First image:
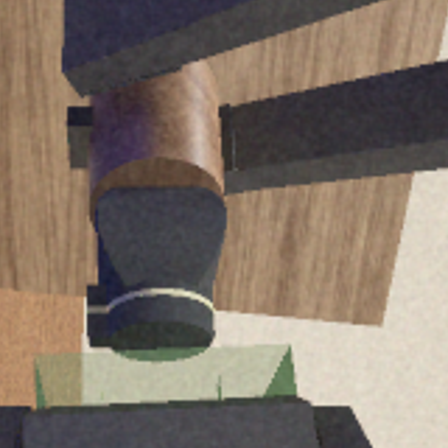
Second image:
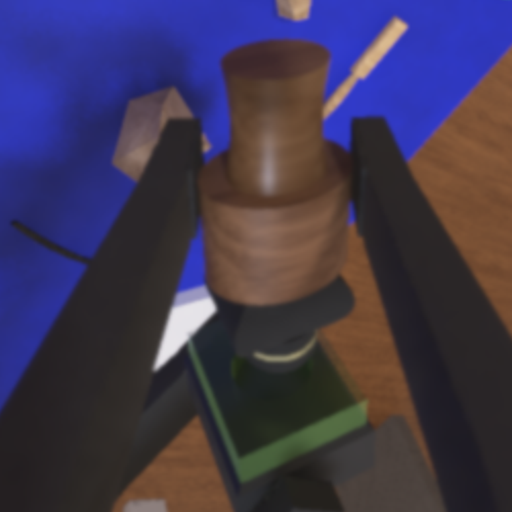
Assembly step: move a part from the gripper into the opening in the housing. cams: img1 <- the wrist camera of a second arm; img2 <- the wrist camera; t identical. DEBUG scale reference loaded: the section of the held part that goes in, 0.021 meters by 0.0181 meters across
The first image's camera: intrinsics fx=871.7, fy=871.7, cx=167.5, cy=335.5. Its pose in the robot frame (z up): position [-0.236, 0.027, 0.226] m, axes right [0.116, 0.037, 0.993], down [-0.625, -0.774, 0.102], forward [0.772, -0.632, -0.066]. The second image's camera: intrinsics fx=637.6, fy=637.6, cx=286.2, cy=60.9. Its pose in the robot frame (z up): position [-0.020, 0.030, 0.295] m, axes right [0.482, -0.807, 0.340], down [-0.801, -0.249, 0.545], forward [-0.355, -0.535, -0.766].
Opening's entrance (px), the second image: (271, 363)
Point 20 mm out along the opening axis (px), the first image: (150, 271)
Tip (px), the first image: (160, 342)

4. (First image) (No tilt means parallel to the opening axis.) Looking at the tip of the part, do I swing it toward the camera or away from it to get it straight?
Away
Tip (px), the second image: (278, 340)

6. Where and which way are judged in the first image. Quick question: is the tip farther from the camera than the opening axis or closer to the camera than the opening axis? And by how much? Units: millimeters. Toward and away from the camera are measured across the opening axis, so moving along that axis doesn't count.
Farther, 1.8 mm
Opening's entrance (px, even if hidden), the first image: (158, 384)
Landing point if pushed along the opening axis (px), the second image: (279, 363)
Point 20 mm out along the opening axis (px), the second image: (267, 301)
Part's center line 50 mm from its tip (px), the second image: (277, 163)
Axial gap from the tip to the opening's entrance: 7.7 mm
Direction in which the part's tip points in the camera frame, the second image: [0.00, 0.90, 0.44]
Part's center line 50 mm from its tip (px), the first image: (152, 96)

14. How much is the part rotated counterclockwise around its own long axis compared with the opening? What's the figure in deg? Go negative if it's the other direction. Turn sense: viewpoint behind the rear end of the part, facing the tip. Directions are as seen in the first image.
0

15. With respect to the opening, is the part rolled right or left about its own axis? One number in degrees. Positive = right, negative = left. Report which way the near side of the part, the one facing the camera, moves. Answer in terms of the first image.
0
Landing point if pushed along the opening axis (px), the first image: (163, 387)
